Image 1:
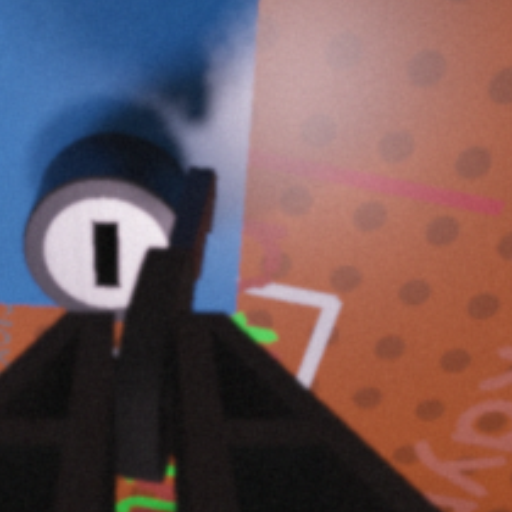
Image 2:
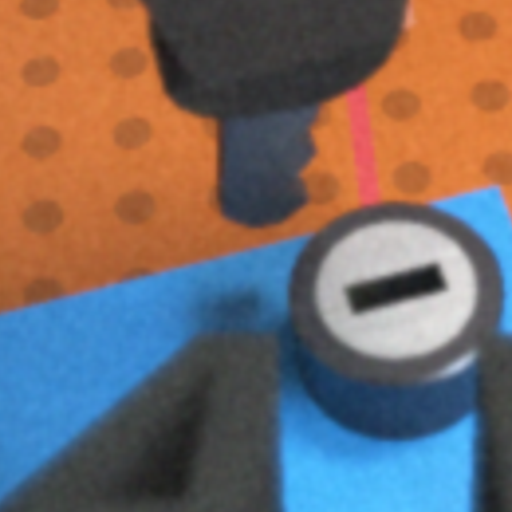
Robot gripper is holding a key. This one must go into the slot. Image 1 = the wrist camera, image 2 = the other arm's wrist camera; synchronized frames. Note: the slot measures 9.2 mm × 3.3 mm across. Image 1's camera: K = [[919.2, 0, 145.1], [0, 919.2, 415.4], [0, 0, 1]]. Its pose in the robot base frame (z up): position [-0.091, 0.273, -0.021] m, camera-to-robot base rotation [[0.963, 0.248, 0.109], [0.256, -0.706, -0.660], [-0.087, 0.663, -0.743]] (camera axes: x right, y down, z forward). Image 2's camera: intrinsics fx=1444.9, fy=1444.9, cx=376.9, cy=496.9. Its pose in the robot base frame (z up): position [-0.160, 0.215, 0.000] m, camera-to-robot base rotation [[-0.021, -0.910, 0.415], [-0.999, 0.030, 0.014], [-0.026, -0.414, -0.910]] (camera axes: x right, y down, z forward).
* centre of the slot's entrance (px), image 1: [106, 255]
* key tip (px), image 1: [205, 185]
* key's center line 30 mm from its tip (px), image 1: [152, 381]
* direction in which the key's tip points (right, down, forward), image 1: [0.19, -0.73, 0.65]
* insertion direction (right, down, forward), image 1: [0.09, -0.66, 0.74]
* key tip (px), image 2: [263, 214]
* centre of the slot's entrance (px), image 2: [396, 288]
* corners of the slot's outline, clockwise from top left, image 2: [342, 286], [438, 261], [449, 290], [352, 316]
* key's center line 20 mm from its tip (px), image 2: [272, 83]
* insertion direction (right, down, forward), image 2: [0.03, 0.41, 0.91]
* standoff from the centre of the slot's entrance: 0 mm
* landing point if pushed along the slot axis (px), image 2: [263, 217]
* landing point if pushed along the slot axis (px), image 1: [205, 183]
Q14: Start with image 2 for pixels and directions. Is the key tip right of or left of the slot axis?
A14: left
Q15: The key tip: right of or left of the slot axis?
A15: left
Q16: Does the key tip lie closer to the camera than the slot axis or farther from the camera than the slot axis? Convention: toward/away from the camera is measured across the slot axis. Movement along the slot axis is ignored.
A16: farther
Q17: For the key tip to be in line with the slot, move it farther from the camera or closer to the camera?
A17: closer
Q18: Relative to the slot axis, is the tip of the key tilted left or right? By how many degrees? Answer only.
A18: left, 7°
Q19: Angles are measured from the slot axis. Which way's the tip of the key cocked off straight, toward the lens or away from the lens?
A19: Away
